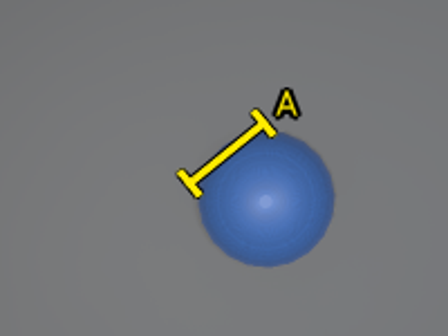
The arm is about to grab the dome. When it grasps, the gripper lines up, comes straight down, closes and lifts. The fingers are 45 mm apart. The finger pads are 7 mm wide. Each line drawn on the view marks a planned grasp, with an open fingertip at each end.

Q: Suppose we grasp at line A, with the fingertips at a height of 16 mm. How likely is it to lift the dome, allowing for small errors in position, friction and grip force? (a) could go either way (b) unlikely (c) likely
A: b
